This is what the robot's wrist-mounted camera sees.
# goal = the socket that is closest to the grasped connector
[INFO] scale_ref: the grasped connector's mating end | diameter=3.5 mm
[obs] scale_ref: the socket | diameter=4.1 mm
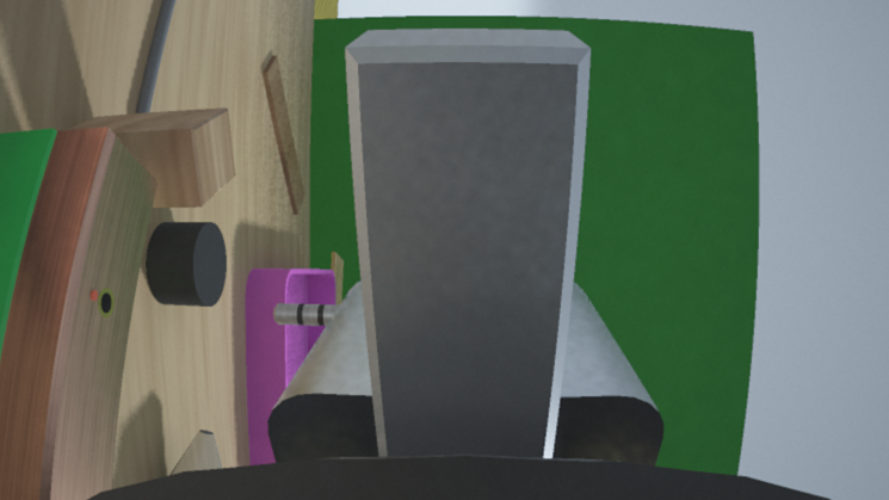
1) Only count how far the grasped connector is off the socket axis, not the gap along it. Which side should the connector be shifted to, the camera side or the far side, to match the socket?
The far side, 6.0 mm.
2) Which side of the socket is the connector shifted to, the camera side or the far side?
The camera side, 6.0 mm.
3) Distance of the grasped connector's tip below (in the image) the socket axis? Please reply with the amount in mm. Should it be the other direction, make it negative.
0.5
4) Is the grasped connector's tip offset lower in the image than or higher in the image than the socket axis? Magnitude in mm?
0.5 mm lower
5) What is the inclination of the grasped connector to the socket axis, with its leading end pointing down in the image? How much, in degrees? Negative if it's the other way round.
-0.1
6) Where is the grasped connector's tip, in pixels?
(275, 313)
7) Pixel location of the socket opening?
(106, 302)
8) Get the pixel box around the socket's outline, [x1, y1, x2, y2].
[100, 292, 111, 313]
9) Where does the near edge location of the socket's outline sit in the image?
(100, 302)
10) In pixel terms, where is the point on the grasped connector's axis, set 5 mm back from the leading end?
(304, 314)
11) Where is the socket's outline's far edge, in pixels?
(111, 303)
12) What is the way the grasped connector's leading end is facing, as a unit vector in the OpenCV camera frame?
[-1.00, -0.01, 0.04]
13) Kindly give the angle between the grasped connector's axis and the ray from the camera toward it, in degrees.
71.2
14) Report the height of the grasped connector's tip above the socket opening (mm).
38.0
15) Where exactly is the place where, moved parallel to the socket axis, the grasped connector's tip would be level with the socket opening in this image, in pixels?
(89, 304)
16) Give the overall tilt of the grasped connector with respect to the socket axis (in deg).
1.0
